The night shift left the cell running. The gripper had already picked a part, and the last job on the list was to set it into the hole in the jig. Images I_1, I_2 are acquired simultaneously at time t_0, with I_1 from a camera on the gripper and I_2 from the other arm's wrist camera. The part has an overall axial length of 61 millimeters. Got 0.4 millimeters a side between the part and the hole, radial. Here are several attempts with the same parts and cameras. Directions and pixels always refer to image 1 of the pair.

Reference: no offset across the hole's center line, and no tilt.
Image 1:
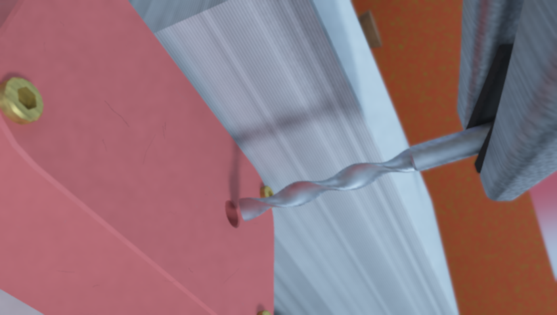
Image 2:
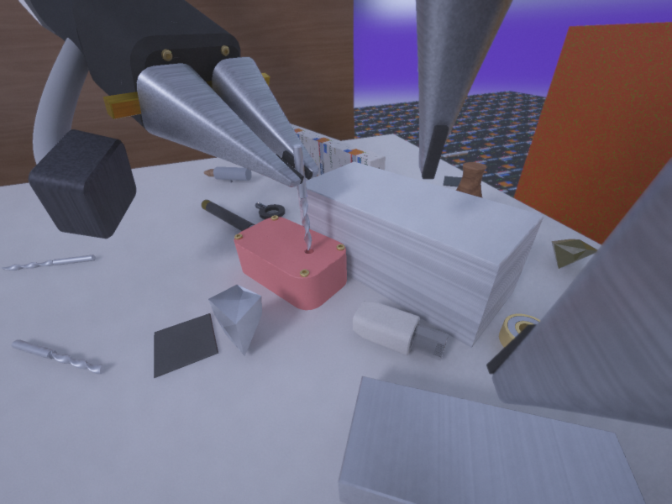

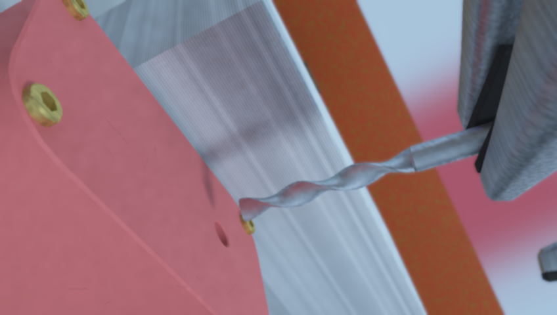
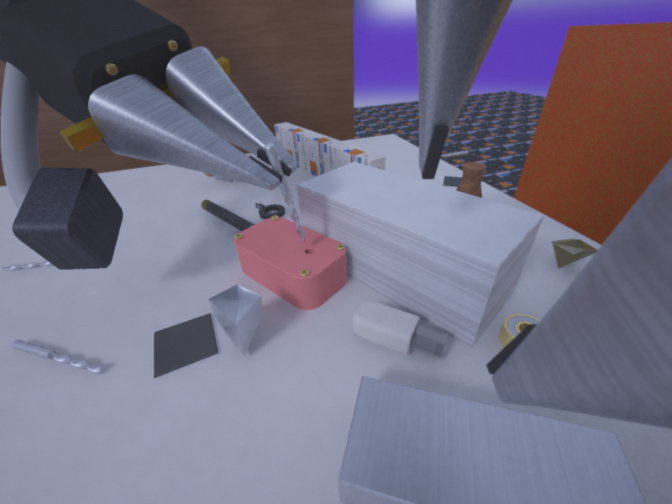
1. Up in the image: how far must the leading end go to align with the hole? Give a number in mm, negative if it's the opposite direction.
-2.5

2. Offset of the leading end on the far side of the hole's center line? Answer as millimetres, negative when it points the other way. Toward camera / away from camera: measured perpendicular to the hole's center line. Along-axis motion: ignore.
-2.8
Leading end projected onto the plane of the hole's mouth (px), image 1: (213, 224)
